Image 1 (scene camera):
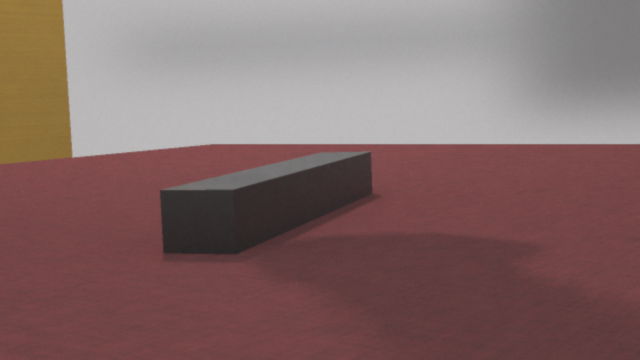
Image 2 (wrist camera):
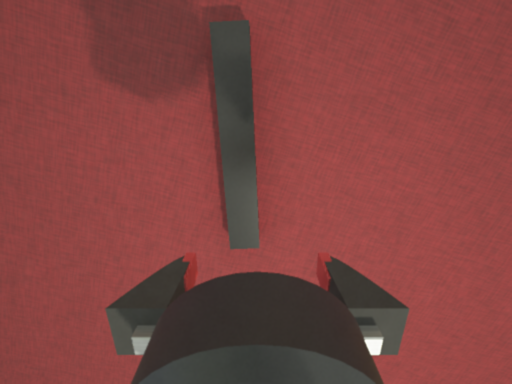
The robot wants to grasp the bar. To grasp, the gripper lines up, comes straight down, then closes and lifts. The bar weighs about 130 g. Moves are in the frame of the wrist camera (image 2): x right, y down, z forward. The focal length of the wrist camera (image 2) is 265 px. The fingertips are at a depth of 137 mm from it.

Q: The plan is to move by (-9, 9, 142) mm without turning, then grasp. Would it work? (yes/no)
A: yes
